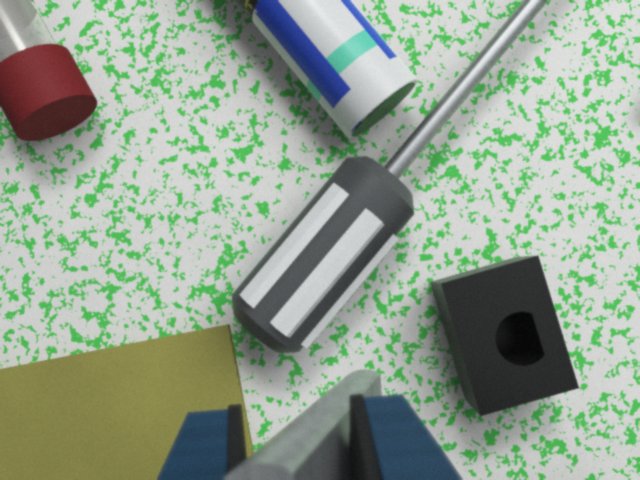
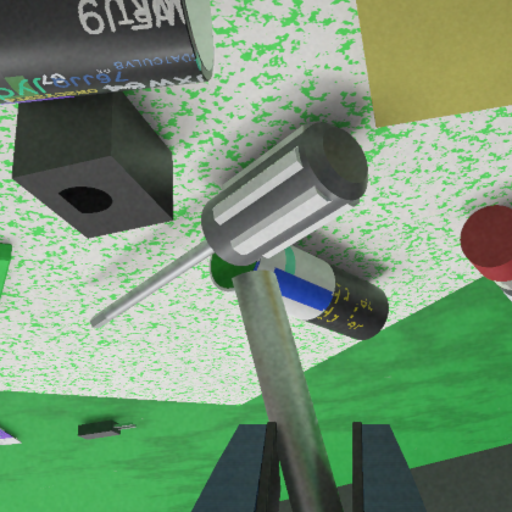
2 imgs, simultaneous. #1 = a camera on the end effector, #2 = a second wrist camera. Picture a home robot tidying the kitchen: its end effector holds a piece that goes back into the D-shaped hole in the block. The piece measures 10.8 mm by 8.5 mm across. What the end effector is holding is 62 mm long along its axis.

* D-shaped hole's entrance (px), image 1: (522, 338)
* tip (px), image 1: (365, 399)
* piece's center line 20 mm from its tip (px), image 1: (345, 423)
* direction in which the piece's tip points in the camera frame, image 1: [0.22, 0.05, 0.98]
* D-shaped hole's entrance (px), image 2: (84, 200)
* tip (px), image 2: (249, 282)
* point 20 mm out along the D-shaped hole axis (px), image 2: (80, 283)
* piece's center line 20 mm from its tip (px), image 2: (275, 376)
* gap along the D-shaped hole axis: 27 mm
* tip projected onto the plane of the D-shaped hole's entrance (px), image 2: (242, 170)
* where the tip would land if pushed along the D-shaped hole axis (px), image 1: (361, 376)

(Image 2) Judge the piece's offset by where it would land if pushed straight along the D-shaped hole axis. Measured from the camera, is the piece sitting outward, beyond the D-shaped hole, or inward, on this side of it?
Inward

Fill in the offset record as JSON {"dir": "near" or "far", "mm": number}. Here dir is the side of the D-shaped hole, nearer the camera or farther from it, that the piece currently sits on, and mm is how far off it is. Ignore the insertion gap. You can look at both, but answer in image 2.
{"dir": "near", "mm": 13}

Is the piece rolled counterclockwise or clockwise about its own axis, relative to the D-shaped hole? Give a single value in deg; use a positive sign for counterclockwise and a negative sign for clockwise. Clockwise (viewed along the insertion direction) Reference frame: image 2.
-12.2

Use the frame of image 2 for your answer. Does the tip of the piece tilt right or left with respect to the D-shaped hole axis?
left

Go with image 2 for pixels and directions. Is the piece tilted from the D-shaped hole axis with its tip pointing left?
yes

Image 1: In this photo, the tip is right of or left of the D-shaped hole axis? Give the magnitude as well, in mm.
35 mm left

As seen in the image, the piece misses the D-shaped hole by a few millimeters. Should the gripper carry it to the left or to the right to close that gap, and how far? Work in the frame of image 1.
To the right, 35 mm
